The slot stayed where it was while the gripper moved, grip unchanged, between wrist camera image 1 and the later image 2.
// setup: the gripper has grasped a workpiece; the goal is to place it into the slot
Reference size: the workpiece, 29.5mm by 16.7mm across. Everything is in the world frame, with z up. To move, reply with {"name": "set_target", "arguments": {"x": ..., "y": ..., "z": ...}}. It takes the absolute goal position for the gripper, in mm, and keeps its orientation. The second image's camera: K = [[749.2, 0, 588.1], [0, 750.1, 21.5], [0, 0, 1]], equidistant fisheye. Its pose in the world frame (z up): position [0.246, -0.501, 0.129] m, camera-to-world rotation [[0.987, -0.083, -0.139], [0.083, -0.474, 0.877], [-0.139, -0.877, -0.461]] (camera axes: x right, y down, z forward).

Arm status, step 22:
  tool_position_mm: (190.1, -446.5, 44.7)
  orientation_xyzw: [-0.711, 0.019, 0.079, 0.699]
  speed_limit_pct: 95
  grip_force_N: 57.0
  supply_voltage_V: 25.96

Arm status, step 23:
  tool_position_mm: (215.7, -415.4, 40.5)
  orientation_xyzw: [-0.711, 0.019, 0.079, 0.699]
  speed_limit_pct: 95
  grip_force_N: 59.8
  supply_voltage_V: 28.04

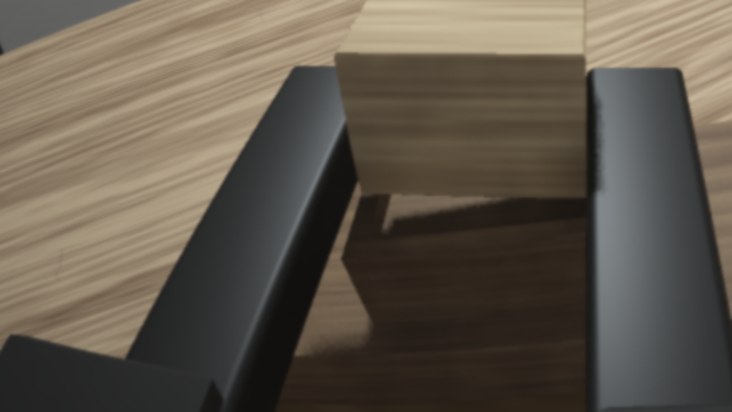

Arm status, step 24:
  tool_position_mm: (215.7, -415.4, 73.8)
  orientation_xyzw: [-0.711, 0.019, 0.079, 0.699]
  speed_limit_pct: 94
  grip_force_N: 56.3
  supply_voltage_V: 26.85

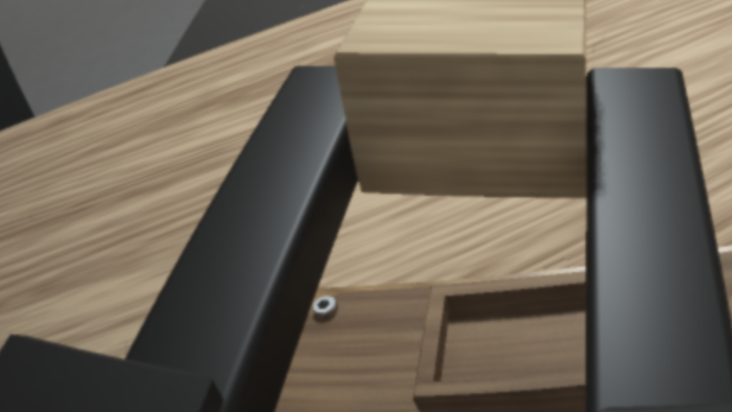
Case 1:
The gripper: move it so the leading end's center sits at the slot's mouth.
{"name": "set_target", "arguments": {"x": 216.0, "y": -415.3, "z": 36.5}}
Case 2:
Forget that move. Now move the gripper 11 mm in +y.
{"name": "set_target", "arguments": {"x": 215.7, "y": -404.4, "z": 73.8}}
